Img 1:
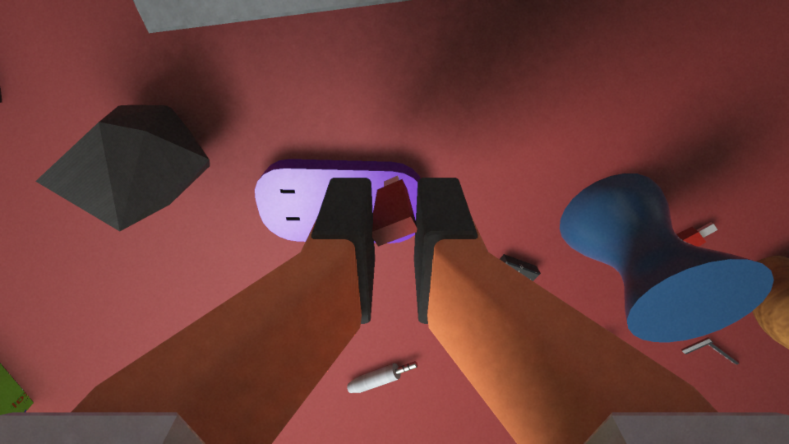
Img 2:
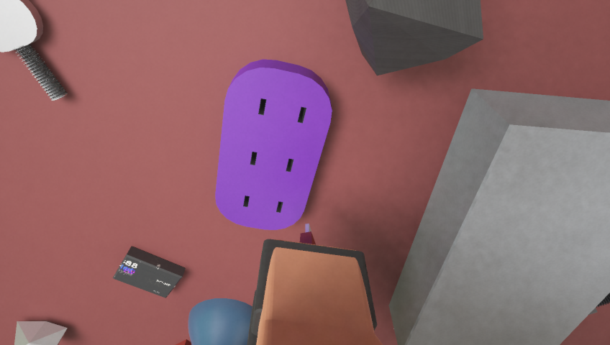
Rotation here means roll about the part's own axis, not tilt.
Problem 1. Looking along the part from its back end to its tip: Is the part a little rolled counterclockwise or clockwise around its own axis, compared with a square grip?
Counterclockwise

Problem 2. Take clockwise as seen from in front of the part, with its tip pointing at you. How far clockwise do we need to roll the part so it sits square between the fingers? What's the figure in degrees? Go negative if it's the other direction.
-25

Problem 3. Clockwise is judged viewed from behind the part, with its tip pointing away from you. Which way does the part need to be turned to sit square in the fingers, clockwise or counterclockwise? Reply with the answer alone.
Clockwise

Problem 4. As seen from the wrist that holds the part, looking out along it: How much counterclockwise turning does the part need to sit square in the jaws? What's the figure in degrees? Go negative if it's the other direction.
-25
